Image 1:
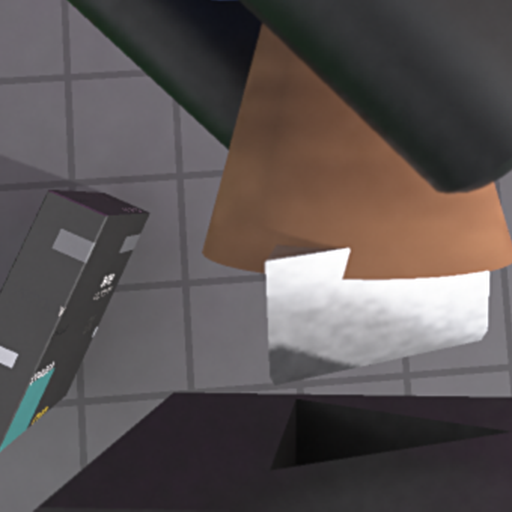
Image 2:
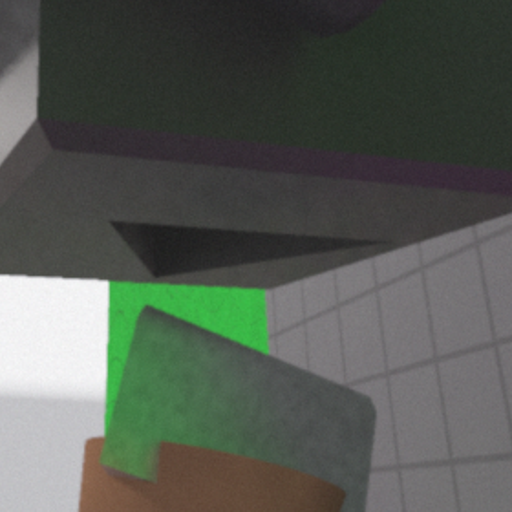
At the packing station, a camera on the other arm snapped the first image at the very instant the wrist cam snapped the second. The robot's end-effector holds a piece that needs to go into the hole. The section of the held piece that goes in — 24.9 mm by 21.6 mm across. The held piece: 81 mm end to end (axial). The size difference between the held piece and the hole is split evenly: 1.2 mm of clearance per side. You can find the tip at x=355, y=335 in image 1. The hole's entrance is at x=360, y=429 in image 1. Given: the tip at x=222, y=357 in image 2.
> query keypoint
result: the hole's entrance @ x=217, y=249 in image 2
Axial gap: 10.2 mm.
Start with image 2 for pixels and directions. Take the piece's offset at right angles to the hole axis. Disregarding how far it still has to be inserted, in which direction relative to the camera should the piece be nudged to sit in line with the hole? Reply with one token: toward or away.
away
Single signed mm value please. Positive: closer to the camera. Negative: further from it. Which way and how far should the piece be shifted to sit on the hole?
-0.6
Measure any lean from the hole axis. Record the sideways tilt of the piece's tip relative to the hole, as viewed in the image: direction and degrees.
Right, 15°
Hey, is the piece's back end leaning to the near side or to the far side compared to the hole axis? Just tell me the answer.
near side
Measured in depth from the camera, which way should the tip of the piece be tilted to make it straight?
Toward the camera
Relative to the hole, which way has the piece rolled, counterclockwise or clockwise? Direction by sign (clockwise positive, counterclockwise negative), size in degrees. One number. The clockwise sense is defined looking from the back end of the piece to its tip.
+5
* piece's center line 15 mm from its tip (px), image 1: x=354, y=205
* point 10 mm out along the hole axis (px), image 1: x=360, y=336
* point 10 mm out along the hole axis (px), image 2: x=223, y=355
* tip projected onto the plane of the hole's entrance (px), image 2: x=216, y=248
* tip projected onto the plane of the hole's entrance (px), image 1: x=356, y=430
